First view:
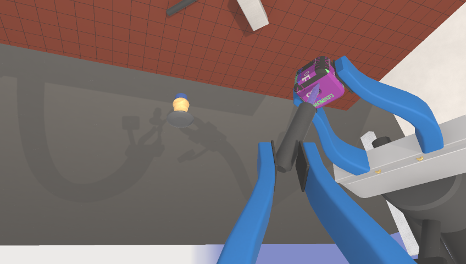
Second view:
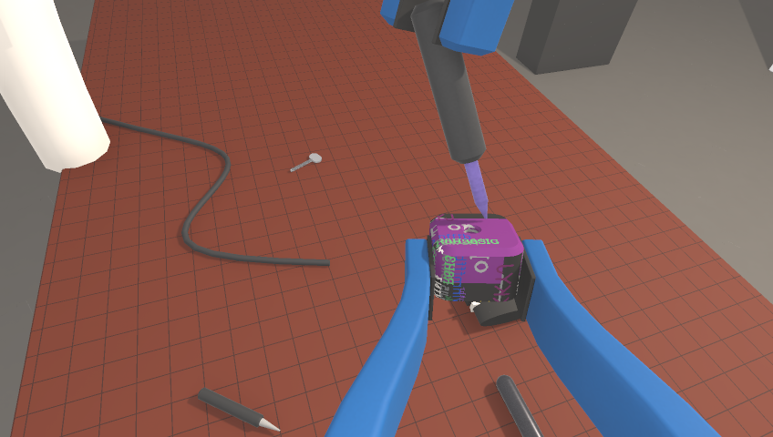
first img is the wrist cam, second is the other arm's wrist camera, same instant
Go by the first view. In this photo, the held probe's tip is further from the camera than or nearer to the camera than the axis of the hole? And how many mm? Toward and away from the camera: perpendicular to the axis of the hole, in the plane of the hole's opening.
7.6 mm nearer
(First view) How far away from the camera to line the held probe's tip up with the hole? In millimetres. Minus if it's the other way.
7.6
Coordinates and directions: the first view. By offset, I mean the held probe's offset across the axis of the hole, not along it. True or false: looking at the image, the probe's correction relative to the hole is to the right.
False
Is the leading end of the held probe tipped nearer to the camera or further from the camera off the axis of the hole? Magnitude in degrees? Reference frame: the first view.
9 degrees nearer
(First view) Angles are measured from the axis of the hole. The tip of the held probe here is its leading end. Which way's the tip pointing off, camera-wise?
Toward the camera.
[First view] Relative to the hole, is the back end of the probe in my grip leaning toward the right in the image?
No
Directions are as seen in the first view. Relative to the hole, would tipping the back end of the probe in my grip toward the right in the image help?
Yes
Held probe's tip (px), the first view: (319, 83)
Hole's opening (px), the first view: (317, 92)
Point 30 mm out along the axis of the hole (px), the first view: (316, 122)
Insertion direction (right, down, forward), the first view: [0.23, -0.68, 0.69]
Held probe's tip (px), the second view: (486, 218)
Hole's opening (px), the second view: (471, 228)
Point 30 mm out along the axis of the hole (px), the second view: (480, 134)
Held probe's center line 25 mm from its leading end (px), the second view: (466, 146)
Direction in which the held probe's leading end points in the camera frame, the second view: [0.32, 0.87, 0.37]
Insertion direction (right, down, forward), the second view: [0.00, 0.90, 0.43]
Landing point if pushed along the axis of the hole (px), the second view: (485, 221)
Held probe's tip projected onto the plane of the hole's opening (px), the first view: (319, 82)
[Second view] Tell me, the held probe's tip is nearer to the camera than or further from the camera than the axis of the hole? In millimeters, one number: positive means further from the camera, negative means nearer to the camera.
6.5
